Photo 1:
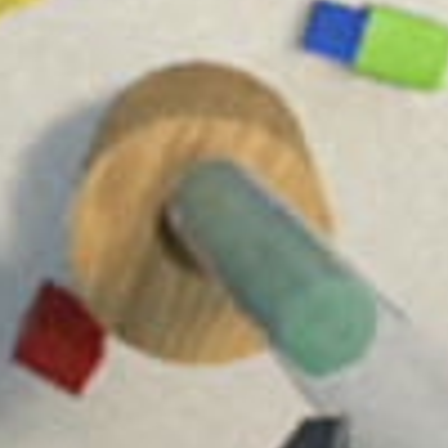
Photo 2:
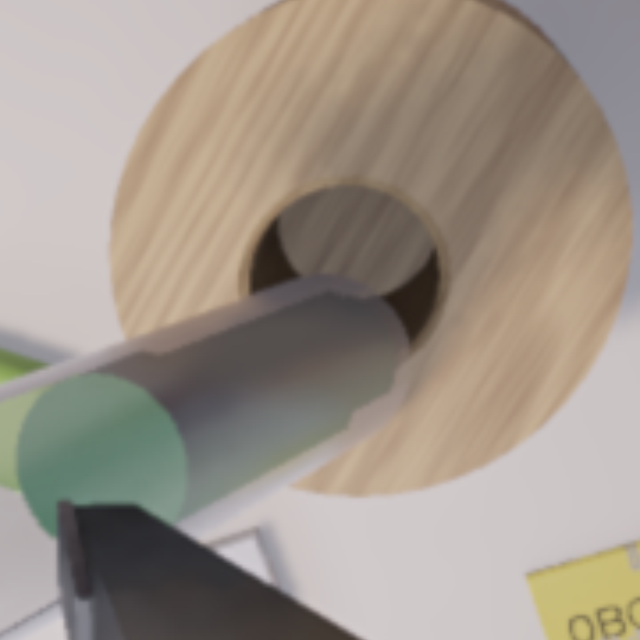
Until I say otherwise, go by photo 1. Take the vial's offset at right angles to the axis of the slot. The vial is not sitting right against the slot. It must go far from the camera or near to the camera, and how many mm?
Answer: Far from the camera, by 10.0 mm.
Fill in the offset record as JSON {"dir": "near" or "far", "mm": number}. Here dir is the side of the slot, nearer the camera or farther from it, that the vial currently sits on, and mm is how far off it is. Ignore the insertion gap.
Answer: {"dir": "near", "mm": 10.0}
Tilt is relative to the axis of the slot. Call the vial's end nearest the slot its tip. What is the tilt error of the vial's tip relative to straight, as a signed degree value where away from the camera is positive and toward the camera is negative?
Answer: -2°
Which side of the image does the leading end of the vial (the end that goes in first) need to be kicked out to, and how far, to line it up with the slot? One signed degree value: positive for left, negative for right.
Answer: -16°
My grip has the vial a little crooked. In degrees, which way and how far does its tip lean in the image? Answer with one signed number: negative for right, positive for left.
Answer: 16°
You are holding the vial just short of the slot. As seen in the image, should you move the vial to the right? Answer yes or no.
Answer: No
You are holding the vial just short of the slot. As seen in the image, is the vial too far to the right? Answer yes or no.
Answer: Yes
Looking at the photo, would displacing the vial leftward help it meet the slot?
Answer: Yes
